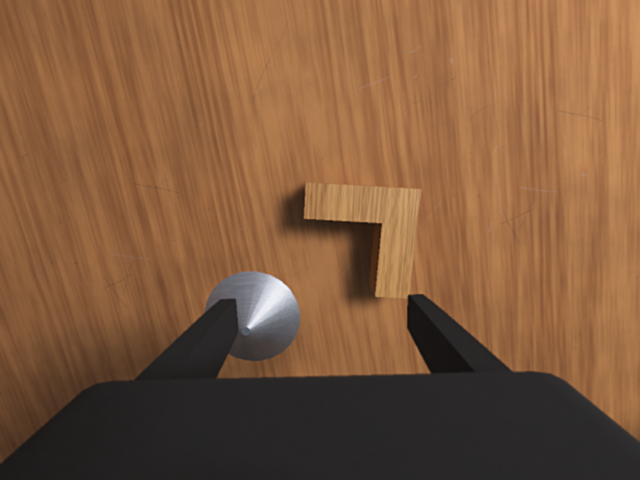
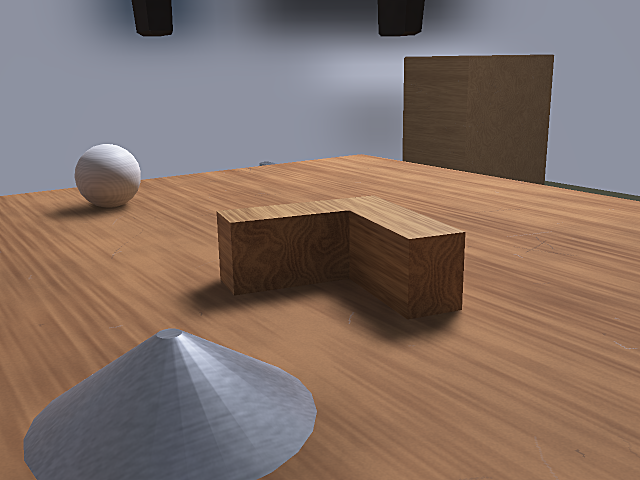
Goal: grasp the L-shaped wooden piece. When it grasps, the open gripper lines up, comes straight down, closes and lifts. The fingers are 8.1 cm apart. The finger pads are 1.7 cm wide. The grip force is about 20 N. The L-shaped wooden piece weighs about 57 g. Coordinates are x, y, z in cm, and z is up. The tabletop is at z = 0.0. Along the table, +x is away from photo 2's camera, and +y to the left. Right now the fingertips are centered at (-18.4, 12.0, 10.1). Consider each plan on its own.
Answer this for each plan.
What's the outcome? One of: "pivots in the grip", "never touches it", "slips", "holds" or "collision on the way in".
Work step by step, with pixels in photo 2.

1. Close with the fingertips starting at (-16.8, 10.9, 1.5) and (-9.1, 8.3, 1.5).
Open fingertips: (323, 269) and (374, 221)
Their height above the table: 1.5 cm
Way in: clear.
The fingers overlap it by 1.6 cm from their tips.
Width at the pads: 4.3 cm
Once gripped, the pads press on it about 20° from head-on.
Weight: about 57 g
Center of mass: (344, 247), 1.6 cm horizontally from the middle of where it's gripped
The pads can hold that.
Answer: holds

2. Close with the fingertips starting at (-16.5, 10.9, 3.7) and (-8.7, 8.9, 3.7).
Open fingertips: (324, 210) and (362, 175)
Their height above the table: 3.7 cm
Way in: clear.
Between the pads: nothing. They close 0.6 cm short of it.
Answer: never touches it

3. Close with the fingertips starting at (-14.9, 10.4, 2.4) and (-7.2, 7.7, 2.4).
Open fingertips: (336, 233) and (382, 195)
Their height above the table: 2.4 cm
Way in: clear.
The fingers overlap it by 0.7 cm from their tips.
Width at the pads: 4.1 cm
Once gripped, the pads press on it about 20° from head-on.
Weight: about 57 g
Center of mass: (344, 247), 1.6 cm horizontally from the middle of where it's gripped
The pads can hold that.
Answer: holds
